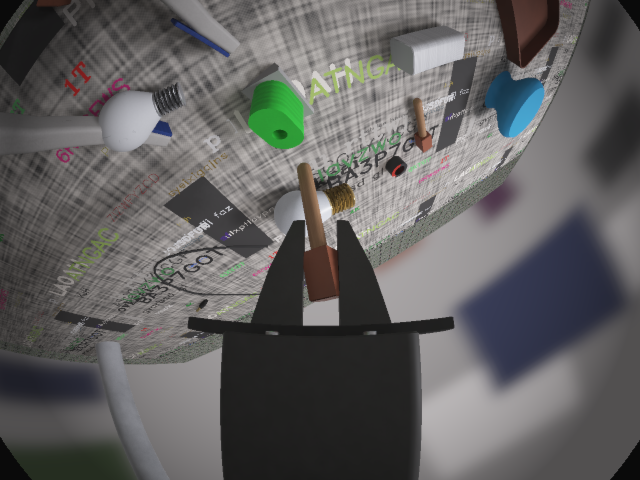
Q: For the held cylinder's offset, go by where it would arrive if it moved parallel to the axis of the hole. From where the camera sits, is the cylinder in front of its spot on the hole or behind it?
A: behind
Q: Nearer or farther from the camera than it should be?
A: farther
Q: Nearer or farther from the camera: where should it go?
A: nearer
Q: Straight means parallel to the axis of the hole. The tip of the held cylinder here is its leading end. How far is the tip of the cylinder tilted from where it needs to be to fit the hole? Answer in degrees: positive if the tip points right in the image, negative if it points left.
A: -7°
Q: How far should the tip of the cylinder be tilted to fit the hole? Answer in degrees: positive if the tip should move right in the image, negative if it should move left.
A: +7°
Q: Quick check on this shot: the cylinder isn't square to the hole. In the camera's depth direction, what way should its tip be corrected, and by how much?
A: Toward the camera, 6°
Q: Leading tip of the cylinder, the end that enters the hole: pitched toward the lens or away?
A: Away
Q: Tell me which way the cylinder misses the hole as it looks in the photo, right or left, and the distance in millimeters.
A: Right, 13.6 millimeters
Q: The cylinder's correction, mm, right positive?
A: -13.6 mm
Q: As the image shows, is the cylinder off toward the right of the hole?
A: Yes
